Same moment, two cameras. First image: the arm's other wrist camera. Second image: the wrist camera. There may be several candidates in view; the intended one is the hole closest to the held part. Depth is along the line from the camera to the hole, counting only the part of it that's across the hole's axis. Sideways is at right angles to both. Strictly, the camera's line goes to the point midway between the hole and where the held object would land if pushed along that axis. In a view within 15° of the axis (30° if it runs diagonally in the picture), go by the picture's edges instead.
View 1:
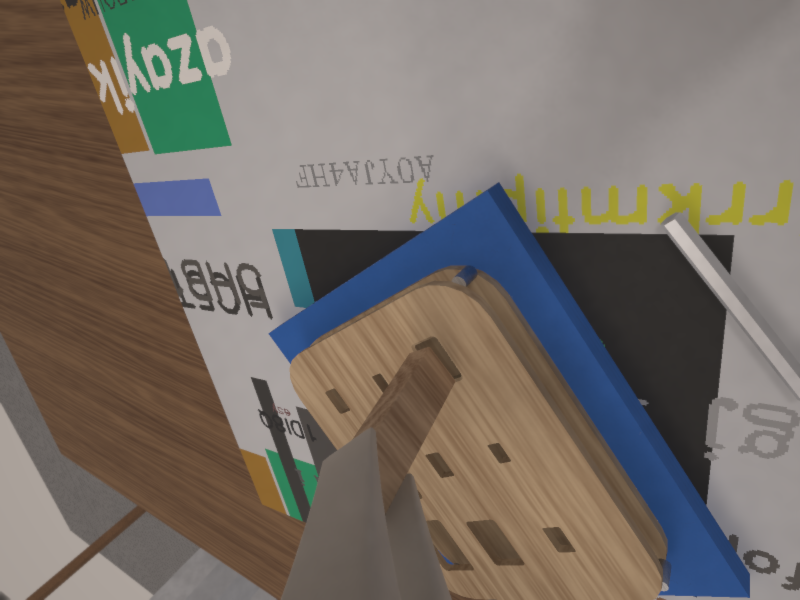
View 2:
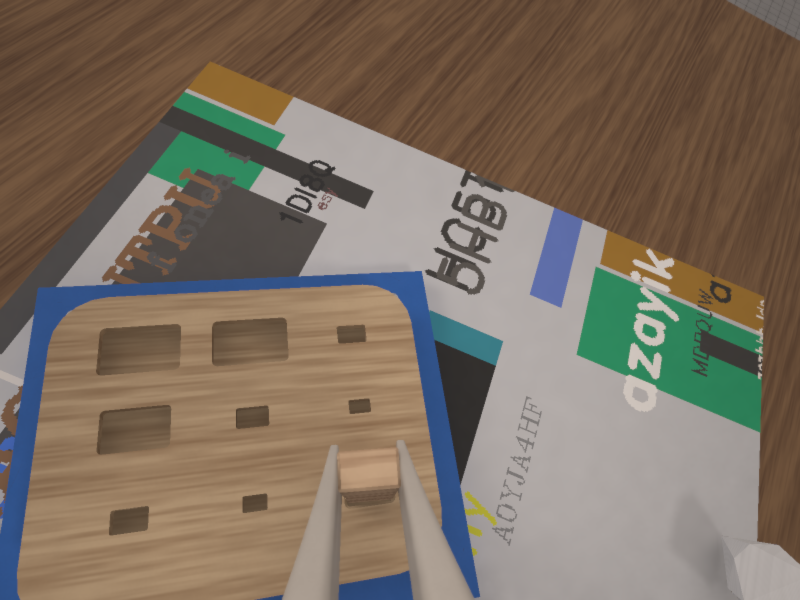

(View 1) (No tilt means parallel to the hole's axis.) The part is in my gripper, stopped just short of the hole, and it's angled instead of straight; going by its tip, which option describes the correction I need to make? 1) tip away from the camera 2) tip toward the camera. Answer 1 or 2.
1
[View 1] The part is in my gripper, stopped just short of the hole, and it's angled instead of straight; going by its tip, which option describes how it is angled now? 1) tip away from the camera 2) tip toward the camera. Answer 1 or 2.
2
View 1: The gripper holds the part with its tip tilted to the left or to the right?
The tip is tilted to the left.
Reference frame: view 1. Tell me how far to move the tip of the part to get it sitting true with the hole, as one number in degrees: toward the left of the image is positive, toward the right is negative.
-7.1°
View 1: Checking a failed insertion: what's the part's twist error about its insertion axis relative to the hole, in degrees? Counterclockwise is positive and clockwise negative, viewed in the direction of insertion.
-3.6°
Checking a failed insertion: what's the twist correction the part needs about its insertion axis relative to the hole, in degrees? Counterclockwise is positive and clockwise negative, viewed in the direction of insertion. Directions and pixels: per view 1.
3.6°
